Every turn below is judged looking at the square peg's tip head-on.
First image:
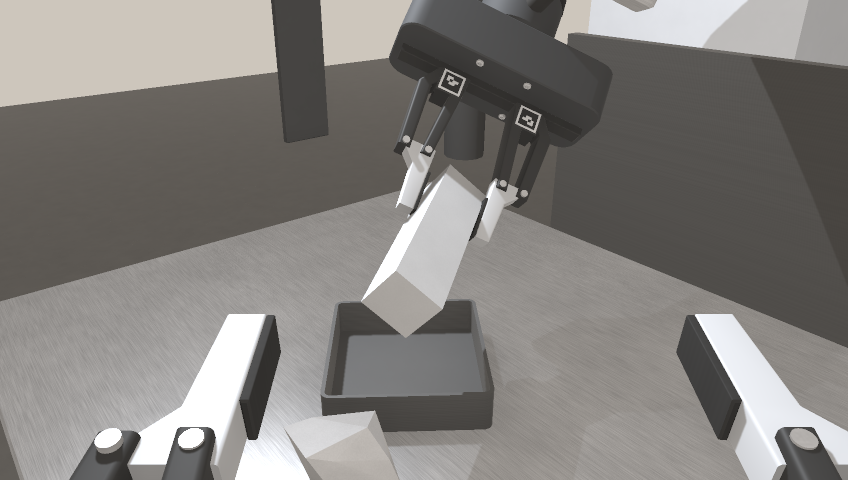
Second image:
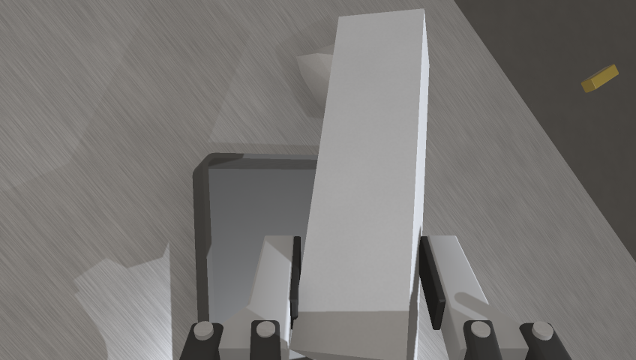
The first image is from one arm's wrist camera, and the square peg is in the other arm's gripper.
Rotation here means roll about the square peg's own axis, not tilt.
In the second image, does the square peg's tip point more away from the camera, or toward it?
away
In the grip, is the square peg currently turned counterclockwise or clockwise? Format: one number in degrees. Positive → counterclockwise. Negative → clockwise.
-15
